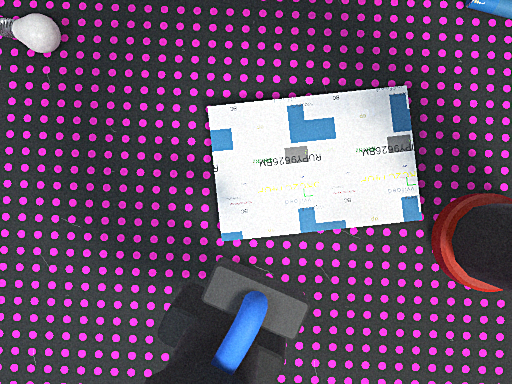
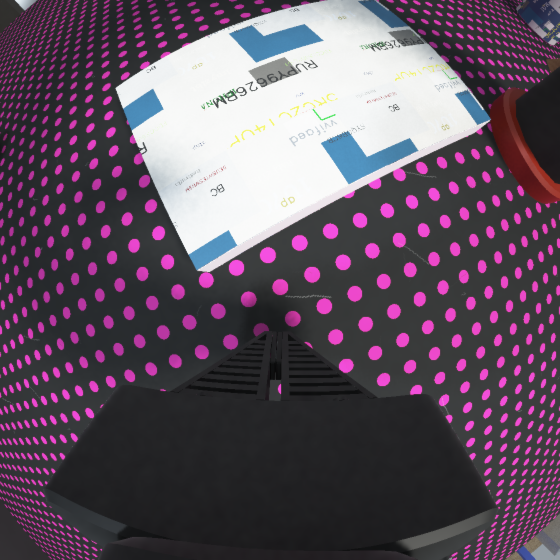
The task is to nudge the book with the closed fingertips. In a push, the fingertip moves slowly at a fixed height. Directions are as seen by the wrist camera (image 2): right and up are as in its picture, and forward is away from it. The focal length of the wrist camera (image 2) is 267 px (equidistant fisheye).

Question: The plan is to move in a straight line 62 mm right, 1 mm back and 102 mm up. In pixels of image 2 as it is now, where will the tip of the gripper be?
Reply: (397, 133)

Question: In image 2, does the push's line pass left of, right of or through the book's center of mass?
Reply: Right of it

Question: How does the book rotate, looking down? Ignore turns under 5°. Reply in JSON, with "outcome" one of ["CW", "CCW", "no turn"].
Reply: {"outcome": "CCW"}
